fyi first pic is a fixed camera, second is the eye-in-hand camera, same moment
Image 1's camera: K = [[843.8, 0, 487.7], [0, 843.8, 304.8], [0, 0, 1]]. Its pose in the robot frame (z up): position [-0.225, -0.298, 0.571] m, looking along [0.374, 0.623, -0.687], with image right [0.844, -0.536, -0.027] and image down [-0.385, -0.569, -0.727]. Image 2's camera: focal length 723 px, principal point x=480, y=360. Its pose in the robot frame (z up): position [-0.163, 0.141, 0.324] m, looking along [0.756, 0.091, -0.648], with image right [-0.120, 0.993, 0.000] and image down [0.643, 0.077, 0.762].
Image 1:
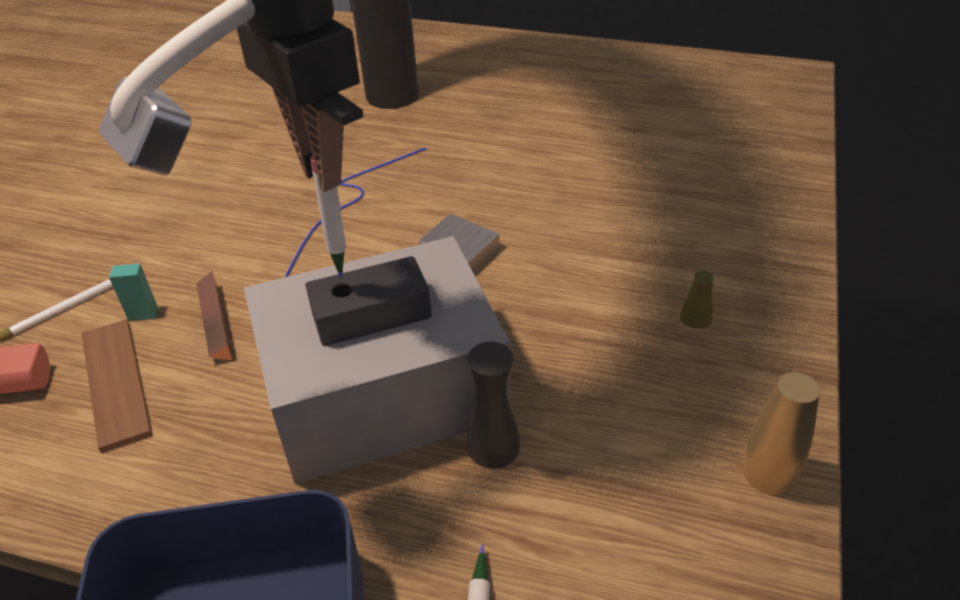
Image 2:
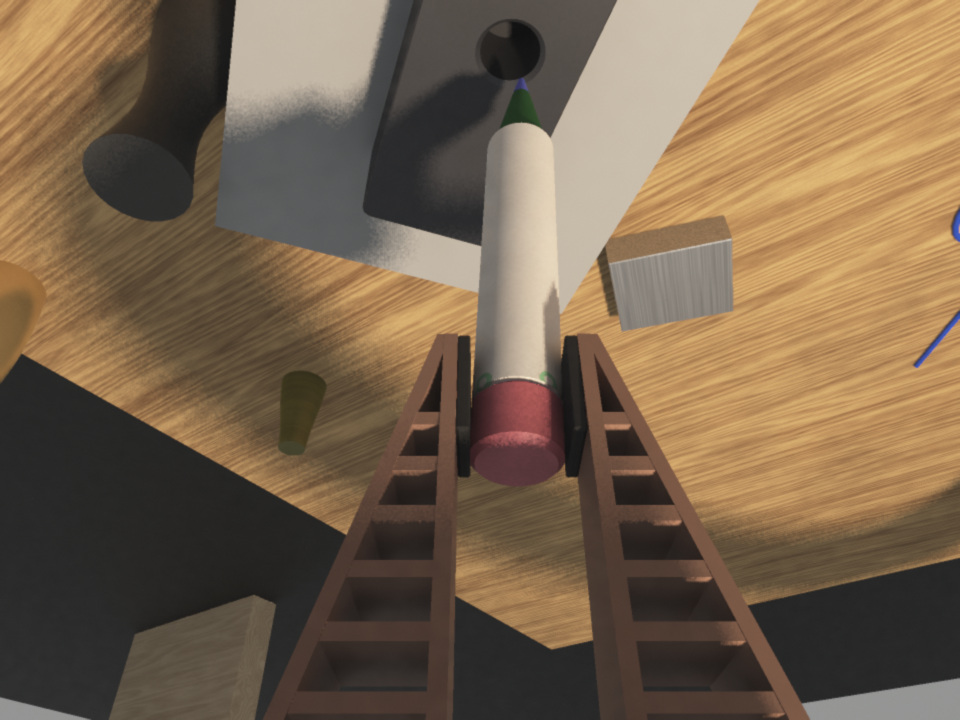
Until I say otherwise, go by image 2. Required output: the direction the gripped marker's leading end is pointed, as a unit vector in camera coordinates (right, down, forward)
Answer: [0.04, -0.76, 0.64]

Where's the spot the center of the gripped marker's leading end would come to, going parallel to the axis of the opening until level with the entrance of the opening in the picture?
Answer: x=520, y=63

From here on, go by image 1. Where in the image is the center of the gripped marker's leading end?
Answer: x=341, y=278

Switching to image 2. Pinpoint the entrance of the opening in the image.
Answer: x=510, y=54

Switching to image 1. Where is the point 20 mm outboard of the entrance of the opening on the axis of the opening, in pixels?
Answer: x=338, y=269

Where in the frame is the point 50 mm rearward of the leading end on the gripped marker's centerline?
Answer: x=332, y=225

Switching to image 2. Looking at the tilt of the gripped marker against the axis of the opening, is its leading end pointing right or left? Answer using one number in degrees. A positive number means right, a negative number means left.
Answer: 2

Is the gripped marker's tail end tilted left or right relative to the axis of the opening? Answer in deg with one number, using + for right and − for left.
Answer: -2

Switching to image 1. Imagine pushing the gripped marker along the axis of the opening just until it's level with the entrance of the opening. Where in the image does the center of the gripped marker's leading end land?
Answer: x=342, y=286

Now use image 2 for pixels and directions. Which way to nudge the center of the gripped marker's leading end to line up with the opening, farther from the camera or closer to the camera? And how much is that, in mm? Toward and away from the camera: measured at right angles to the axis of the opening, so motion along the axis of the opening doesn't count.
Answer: closer, 2 mm

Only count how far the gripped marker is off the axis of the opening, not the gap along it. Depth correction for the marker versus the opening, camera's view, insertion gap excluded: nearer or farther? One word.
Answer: nearer

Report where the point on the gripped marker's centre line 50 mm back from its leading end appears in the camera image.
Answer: x=519, y=211

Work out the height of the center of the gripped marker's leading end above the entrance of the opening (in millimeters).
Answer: 9 mm

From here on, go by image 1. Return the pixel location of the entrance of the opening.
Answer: x=342, y=289

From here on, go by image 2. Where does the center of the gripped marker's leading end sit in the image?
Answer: x=521, y=80

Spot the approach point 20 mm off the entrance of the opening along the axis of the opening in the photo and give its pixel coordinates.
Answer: x=512, y=96

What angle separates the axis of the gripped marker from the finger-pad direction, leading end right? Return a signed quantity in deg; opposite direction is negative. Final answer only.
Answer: 2
